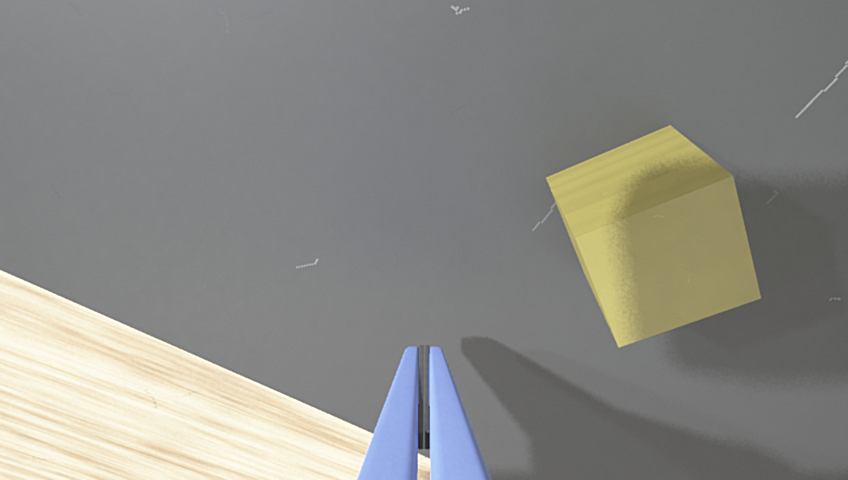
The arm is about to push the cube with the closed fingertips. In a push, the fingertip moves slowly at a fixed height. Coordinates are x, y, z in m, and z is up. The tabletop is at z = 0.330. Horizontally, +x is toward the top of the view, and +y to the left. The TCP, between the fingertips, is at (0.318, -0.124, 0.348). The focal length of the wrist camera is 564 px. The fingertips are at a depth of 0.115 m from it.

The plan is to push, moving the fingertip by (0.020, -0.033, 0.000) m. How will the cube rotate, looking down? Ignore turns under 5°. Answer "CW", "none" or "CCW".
none
